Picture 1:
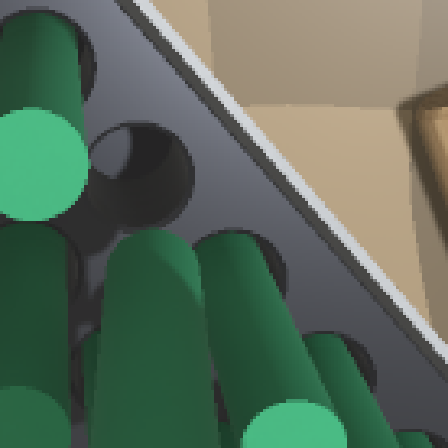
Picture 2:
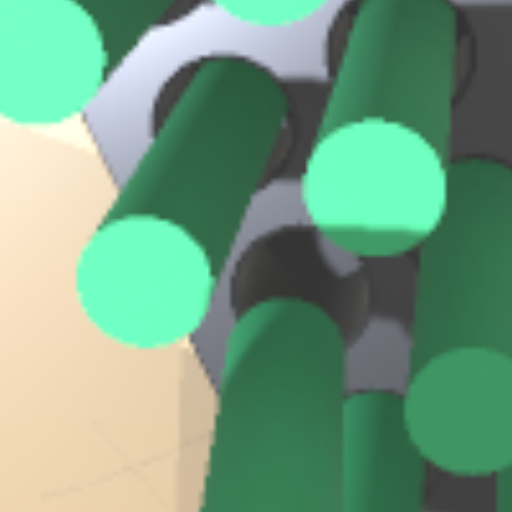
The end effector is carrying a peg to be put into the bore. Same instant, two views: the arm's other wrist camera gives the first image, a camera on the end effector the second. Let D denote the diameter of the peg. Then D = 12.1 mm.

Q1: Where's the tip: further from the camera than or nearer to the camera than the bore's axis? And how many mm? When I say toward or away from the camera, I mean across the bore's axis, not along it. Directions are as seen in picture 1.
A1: 4.3 mm further

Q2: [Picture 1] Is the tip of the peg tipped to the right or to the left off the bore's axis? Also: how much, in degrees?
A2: 3 degrees right

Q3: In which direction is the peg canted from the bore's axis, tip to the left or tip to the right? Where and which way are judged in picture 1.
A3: Right
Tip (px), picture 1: (152,274)
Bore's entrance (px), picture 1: (136,178)
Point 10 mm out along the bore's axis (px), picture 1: (140,195)
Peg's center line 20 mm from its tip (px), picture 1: (153,328)
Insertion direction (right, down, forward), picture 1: [0.01, -0.34, 0.94]
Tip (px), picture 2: (286,354)
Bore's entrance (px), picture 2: (302,294)
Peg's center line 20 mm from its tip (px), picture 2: (279,430)
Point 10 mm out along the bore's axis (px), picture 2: (295,321)
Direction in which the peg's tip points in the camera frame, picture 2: [0.04, -0.45, 0.89]
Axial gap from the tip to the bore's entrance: 33.0 mm
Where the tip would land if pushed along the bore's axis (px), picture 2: (311,260)
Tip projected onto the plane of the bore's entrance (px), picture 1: (138,206)
